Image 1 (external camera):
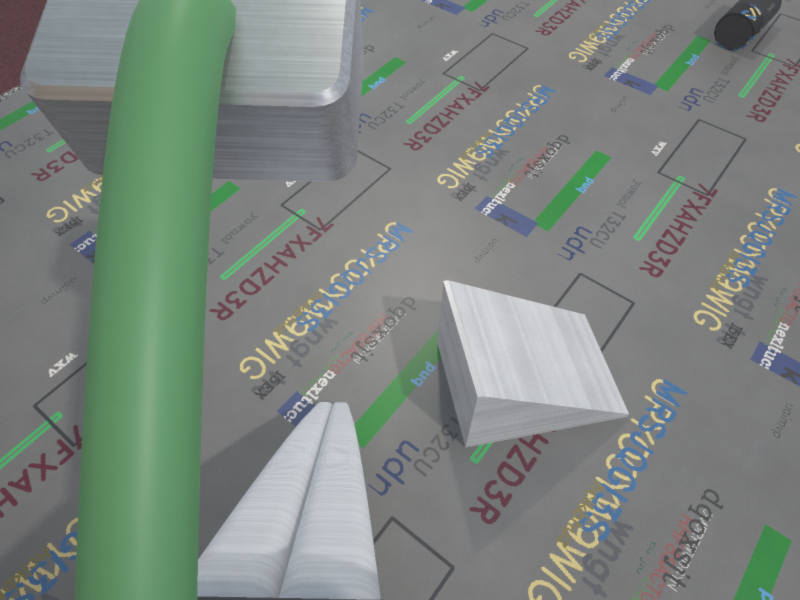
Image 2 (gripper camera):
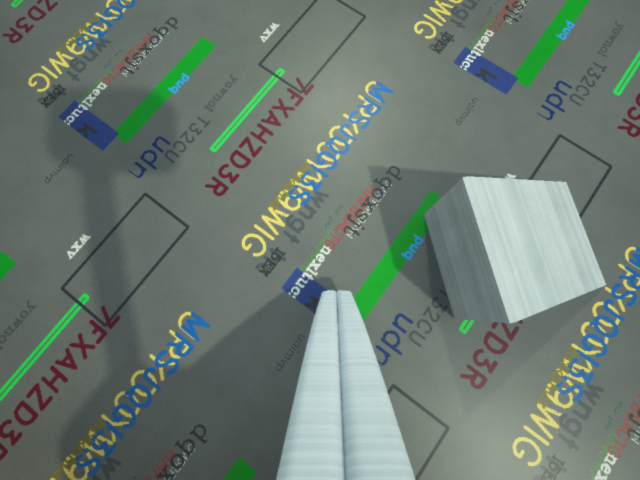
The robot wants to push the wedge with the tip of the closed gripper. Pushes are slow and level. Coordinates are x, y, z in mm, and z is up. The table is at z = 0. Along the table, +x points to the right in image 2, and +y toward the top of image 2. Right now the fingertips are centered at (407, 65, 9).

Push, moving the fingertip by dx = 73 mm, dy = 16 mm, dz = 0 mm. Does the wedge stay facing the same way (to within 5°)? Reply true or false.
false

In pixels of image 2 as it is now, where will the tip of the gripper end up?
(491, 263)

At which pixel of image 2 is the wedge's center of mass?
(507, 247)
